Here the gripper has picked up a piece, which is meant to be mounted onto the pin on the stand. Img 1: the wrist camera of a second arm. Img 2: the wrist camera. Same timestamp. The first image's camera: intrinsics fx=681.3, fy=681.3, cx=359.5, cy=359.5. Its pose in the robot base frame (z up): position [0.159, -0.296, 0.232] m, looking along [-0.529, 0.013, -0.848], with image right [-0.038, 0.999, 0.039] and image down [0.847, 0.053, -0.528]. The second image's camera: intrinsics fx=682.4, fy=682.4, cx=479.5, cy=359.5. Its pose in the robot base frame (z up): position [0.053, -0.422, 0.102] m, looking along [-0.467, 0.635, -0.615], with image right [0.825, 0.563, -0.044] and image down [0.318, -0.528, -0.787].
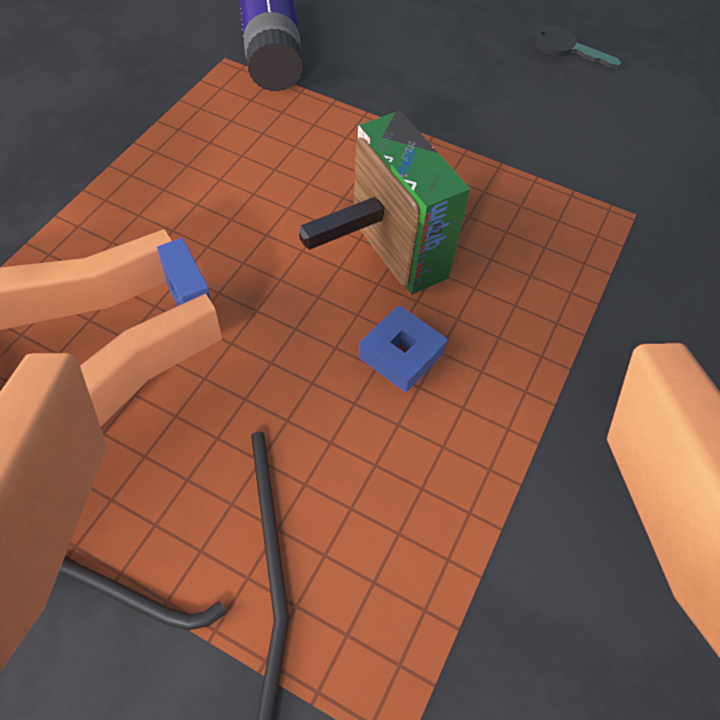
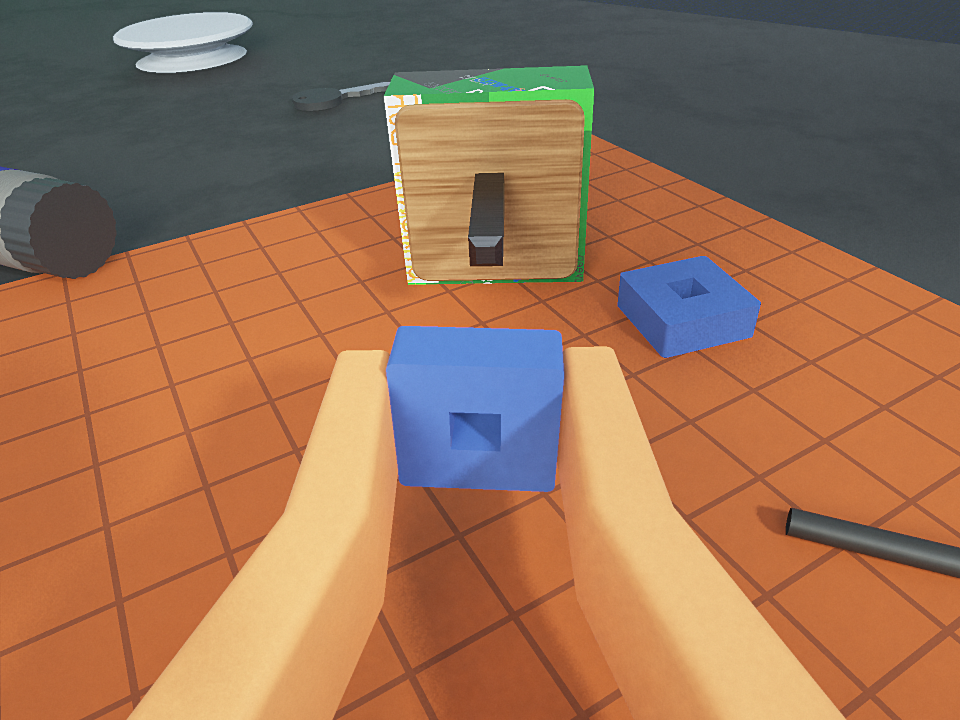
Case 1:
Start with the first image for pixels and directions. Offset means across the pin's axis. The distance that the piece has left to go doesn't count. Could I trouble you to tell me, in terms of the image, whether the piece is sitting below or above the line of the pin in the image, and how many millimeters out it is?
Below, 1 mm
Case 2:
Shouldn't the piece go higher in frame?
Yes
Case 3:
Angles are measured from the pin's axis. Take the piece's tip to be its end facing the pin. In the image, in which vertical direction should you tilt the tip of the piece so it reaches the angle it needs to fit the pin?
Up
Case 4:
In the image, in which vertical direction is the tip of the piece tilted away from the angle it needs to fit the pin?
Down
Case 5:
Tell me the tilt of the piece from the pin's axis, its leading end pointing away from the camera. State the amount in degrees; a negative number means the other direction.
-0.1
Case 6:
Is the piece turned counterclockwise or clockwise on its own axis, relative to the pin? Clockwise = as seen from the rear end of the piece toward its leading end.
Clockwise
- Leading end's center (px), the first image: [199, 282]
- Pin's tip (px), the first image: [301, 239]
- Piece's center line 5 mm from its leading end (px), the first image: [186, 286]
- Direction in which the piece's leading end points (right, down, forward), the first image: [0.88, -0.38, 0.30]
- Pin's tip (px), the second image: [485, 255]
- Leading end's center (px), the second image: [479, 390]
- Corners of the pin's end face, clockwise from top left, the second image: [475, 247], [494, 246], [495, 263], [476, 263]
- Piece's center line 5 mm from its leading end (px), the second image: [477, 411]
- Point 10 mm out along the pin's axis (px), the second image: [483, 280]
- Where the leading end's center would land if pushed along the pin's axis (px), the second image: [487, 259]
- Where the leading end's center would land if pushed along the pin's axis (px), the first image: [302, 241]
